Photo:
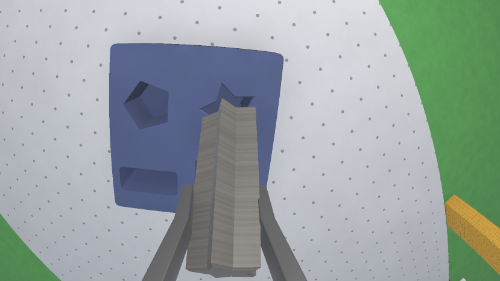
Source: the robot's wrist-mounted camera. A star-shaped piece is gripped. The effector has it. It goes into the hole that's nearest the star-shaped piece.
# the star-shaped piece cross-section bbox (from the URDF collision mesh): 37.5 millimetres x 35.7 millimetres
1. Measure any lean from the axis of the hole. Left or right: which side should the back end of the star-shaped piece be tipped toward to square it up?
Right

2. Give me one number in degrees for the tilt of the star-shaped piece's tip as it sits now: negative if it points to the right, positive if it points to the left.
-3°

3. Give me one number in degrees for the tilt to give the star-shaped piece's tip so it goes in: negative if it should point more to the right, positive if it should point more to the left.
+3°

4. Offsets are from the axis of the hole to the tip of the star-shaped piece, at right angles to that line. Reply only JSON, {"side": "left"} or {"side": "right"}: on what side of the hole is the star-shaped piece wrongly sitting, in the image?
{"side": "right"}

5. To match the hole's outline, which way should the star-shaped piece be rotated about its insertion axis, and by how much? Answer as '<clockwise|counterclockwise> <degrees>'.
clockwise 5

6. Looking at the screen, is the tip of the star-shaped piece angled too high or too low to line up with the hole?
Too high

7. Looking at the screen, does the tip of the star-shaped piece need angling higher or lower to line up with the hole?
Lower
